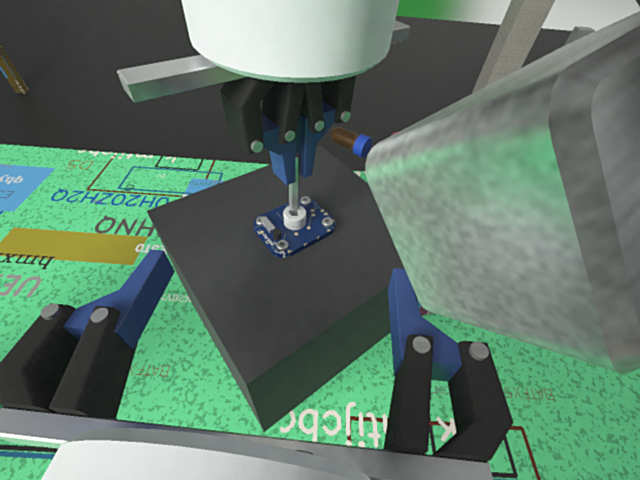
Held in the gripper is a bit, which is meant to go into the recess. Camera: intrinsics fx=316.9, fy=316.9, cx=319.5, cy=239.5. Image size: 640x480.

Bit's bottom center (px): (294, 208)
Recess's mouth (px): (294, 211)
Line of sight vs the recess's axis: 45.6°
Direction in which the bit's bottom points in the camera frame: [-0.06, 0.65, 0.76]
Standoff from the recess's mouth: 3 mm
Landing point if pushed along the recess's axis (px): (294, 211)
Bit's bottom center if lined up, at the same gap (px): (294, 208)
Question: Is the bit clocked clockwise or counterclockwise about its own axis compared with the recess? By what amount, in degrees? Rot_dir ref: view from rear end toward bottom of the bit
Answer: Can't tell exactly from this view: probably between 14.0° clockwise and 18.0° counterclockwise. A closer look or another angle would help.
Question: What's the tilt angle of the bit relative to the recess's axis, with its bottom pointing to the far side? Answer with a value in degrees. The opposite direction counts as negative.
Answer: 0.0
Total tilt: 0.0°
